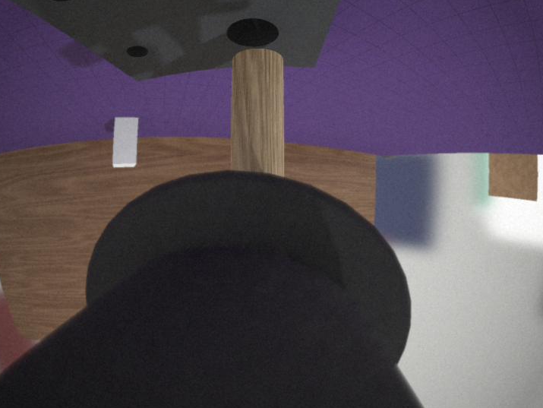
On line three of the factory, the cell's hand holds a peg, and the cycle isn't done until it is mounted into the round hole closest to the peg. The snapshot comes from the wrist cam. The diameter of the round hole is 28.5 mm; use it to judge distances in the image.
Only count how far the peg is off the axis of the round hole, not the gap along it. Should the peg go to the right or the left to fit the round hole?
It should go to the left.
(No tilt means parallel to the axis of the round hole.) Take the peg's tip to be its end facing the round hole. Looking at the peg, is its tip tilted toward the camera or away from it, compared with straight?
toward
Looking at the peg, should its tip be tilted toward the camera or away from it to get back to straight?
away
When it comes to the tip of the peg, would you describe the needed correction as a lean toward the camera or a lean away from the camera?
Away
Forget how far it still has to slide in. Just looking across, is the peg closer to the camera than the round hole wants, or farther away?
farther away
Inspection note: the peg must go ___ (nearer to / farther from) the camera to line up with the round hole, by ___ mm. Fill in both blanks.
Nearer to, 3.1 mm
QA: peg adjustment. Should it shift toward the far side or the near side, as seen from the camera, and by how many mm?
Near side, 3.1 mm
